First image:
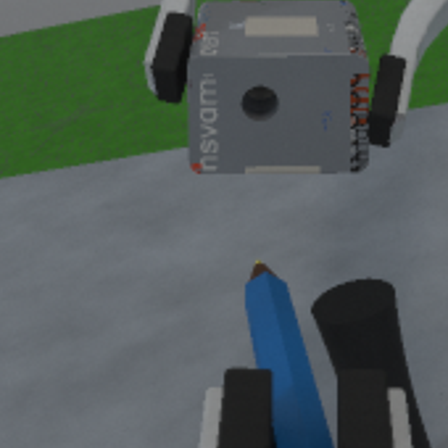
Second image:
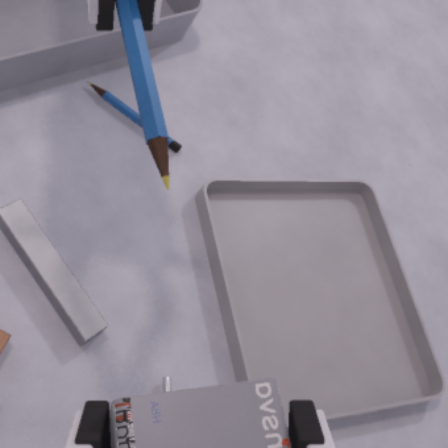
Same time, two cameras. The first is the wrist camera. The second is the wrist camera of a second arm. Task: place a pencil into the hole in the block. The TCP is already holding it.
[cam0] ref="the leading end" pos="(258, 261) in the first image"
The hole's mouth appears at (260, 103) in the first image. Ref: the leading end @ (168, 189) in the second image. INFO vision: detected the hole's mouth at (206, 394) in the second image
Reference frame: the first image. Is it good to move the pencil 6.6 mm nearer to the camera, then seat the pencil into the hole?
No. Tilt the pencil's rear end 5 degrees to the left and 8 degrees further from the camera, pivoting on its leading end. Then make that move, and slide it straight in.
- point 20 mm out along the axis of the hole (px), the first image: (259, 137)
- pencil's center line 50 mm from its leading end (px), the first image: (288, 387)
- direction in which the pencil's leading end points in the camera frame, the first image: [-0.10, -0.07, 0.99]
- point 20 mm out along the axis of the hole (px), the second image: (193, 314)
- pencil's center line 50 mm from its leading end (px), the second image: (135, 46)
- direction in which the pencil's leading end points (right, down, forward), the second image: [0.22, 0.91, -0.35]
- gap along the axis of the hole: 60.1 mm
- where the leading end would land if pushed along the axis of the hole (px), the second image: (201, 400)
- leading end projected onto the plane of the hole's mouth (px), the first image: (260, 132)
